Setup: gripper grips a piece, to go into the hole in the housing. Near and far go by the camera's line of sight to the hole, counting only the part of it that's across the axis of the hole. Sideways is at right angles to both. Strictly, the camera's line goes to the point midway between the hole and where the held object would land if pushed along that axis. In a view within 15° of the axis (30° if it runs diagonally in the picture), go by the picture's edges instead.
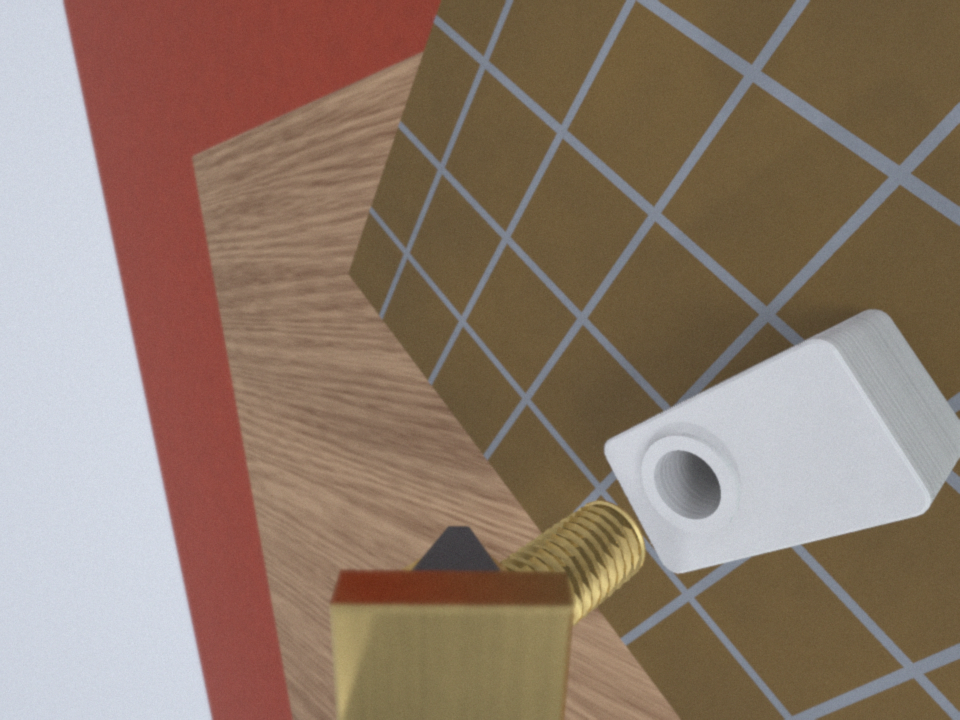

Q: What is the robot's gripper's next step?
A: It's lined up and straight, so guide it straight in.

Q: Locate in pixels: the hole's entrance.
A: (686, 484)

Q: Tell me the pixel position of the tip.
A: (612, 536)

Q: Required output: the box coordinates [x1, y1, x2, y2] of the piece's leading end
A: [583, 501, 644, 570]

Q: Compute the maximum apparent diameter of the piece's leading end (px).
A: 77 px

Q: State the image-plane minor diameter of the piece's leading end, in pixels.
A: 50 px

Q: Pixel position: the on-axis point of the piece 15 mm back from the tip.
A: (575, 564)

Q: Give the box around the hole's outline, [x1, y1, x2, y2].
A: [654, 450, 720, 519]

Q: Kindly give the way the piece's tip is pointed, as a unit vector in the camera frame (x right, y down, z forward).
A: [0.71, -0.24, 0.66]

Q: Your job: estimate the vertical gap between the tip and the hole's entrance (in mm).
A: 36.8 mm

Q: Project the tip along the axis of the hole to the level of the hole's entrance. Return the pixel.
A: (685, 484)
